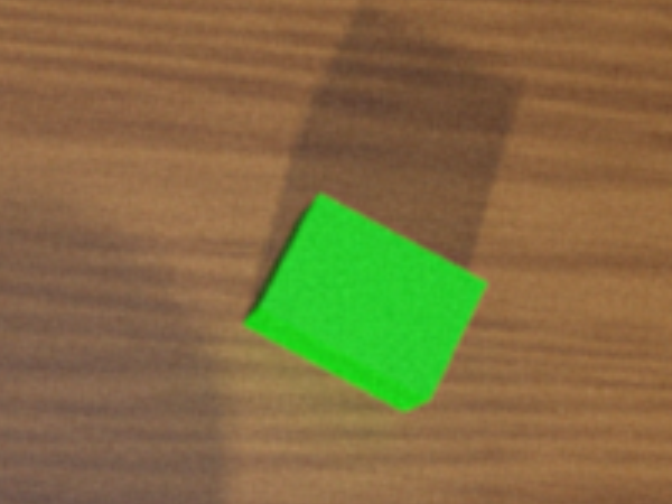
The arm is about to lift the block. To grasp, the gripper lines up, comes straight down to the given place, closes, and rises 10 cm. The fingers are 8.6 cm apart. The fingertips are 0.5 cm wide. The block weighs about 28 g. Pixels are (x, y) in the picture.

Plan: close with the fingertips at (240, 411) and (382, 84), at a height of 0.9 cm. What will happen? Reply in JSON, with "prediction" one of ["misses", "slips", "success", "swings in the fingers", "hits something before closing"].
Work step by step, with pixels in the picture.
Way in: clear.
The fingers overlap it by 1.5 cm from their tips.
Width at the pads: 3.0 cm
Once gripped, the pads press on it about 5° from head-on.
Weight: about 28 g
Center of mass: (362, 304), 1.5 cm horizontally from the middle of where it's gripped
The pads can hold that.
Answer: {"prediction": "success"}
